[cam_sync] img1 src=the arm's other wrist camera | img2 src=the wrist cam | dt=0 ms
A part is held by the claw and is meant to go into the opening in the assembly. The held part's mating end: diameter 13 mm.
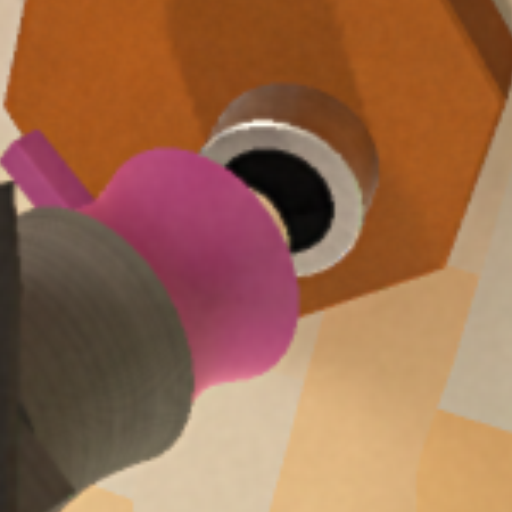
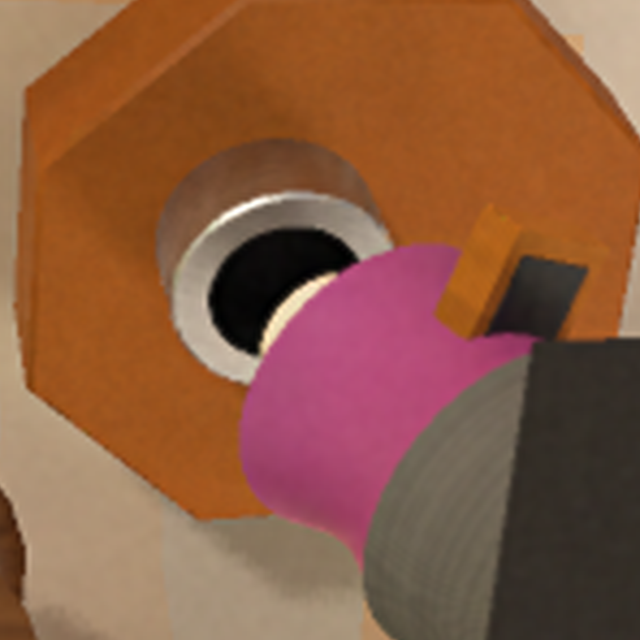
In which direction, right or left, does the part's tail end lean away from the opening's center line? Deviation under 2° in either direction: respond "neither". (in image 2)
right

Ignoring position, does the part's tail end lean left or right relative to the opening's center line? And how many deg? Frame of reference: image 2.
20° right

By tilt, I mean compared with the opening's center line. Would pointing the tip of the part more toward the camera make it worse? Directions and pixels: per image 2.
Yes

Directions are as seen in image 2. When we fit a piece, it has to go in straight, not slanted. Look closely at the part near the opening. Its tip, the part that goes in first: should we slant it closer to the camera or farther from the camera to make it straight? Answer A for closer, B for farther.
B
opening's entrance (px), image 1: (274, 202)
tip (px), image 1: (245, 233)
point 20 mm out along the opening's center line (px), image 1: (231, 290)
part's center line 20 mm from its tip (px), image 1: (139, 300)
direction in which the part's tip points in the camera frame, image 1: [0.67, -0.27, 0.69]
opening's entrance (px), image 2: (287, 293)
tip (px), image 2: (319, 334)
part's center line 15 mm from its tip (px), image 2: (412, 415)
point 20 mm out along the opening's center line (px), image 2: (329, 416)
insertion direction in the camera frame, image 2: [-0.35, -0.46, 0.81]
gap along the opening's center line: 7.8 mm
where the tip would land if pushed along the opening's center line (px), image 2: (303, 288)
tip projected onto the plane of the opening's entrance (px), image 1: (261, 201)
